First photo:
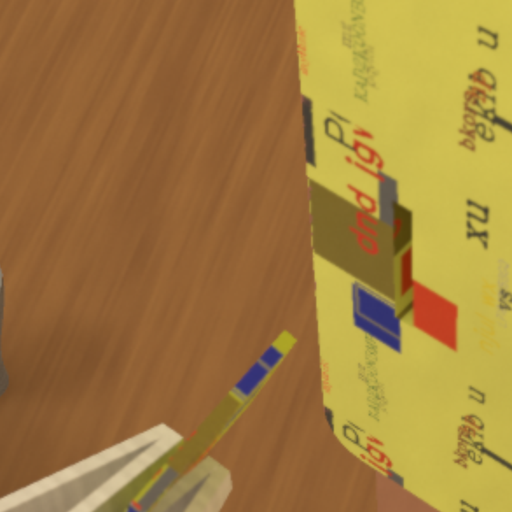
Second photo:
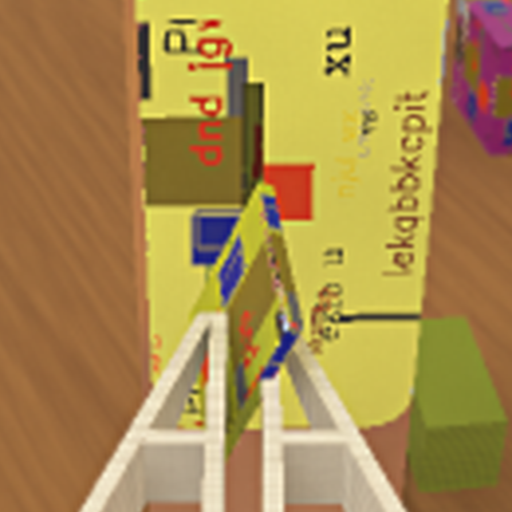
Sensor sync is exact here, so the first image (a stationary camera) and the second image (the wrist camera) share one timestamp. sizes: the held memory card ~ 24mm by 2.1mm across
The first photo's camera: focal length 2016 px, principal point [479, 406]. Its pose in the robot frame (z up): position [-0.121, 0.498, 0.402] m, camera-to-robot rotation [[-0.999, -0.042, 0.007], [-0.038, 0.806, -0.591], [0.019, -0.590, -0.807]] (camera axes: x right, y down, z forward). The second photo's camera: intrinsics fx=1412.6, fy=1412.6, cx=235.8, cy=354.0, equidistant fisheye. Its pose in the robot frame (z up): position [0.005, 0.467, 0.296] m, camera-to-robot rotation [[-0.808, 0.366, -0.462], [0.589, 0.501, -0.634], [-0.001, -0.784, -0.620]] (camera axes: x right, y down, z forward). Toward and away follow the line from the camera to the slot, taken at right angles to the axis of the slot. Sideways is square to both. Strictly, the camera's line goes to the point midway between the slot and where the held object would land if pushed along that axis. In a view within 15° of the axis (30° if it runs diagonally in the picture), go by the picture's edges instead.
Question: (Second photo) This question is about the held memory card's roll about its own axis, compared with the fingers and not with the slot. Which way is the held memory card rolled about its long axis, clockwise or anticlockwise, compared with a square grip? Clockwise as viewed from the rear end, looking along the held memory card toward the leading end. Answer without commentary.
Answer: clockwise

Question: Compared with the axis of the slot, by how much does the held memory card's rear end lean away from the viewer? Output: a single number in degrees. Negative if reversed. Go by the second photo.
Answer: 0.6

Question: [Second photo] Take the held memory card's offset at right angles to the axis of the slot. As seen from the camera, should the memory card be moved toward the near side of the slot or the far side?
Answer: near

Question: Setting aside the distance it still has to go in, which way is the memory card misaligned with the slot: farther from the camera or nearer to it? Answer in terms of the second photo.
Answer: Farther

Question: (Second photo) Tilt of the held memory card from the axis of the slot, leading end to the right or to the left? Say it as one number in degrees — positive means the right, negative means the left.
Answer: -4.2

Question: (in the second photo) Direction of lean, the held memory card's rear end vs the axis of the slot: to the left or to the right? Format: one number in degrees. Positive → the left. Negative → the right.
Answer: -4.2

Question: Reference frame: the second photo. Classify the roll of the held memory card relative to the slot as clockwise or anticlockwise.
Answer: clockwise

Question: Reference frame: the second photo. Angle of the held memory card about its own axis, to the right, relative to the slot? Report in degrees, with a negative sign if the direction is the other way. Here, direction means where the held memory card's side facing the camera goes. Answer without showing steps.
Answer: 24.2
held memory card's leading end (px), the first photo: [266, 368]
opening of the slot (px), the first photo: [403, 266]
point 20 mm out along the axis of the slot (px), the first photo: [311, 356]
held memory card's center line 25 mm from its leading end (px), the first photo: [152, 498]
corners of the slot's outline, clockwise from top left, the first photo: [392, 199], [412, 211], [413, 328], [395, 317]
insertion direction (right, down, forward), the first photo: [0.60, -0.64, 0.48]
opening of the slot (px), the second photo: [252, 155]
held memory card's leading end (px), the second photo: [229, 251]
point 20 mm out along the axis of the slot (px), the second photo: [257, 226]
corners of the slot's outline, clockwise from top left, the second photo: [241, 83], [264, 82], [262, 223], [241, 224]
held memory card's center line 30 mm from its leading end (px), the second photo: [252, 388]
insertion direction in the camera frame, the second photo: [-0.02, -0.62, 0.78]
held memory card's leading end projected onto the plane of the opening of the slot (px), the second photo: [226, 162]
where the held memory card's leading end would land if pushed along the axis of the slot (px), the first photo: [381, 257]

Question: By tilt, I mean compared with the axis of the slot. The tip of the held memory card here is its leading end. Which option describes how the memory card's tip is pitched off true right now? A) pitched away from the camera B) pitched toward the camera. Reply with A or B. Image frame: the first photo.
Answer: A

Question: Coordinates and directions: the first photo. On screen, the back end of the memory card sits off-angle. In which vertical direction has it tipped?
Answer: Down

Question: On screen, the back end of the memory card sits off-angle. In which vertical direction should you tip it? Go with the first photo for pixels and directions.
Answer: Up
